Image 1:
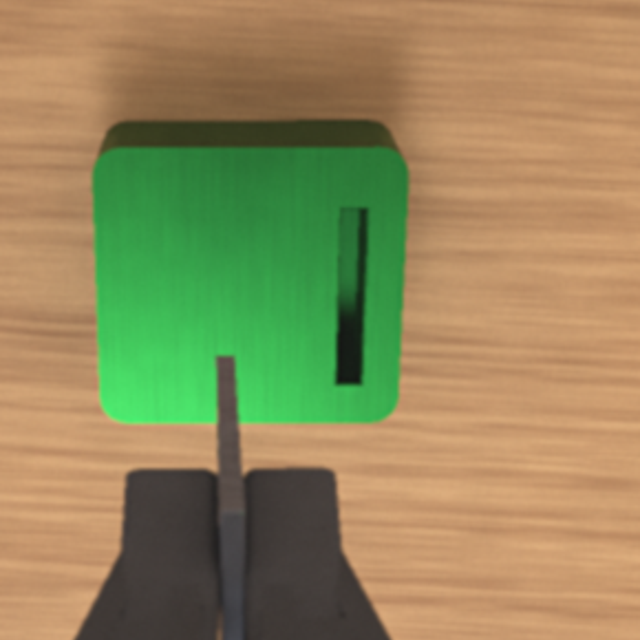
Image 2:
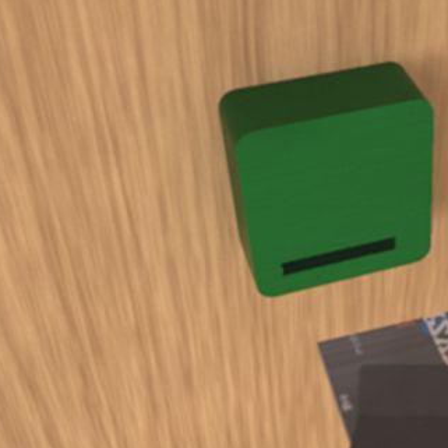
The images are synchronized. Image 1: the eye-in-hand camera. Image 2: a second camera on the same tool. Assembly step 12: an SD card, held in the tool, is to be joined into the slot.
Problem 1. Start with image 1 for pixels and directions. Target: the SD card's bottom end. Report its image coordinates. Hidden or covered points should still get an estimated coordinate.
(226, 453)

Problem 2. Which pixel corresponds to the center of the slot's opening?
(351, 298)

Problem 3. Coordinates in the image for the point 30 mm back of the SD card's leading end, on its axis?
(233, 614)

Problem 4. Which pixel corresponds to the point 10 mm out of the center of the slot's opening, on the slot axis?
(358, 325)

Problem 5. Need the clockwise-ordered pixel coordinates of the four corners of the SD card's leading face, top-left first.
(215, 355), (235, 354), (236, 546), (217, 546)

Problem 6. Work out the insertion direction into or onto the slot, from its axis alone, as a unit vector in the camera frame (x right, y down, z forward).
[0.01, -0.36, 0.93]

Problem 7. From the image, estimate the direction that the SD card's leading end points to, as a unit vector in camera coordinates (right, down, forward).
[-0.01, -0.39, 0.92]

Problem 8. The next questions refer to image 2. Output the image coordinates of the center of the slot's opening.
(340, 256)

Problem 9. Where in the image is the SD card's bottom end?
(386, 329)

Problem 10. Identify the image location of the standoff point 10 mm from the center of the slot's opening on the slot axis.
(354, 285)

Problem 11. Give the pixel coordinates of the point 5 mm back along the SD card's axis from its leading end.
(394, 350)

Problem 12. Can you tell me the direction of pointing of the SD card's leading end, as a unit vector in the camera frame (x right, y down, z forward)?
[-0.31, -0.64, 0.70]

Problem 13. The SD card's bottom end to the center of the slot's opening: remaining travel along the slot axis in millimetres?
40.4 mm

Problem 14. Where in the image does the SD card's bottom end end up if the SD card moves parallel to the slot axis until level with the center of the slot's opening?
(319, 195)

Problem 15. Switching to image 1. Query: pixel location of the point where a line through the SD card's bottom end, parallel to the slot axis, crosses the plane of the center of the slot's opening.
(225, 322)

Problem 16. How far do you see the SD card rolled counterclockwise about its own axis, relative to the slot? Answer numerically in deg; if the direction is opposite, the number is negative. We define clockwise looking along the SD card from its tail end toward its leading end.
0.4

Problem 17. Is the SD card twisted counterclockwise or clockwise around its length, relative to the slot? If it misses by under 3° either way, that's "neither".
neither

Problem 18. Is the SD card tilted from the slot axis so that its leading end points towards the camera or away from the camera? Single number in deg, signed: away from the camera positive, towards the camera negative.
-2.5

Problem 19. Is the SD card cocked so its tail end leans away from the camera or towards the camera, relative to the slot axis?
away

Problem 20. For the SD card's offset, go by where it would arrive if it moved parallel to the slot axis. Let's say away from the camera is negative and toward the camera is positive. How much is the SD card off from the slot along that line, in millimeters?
-1.2 mm

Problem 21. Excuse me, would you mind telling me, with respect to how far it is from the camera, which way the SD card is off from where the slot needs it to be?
Too far from the camera

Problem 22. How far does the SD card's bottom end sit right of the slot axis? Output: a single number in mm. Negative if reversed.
-17.5
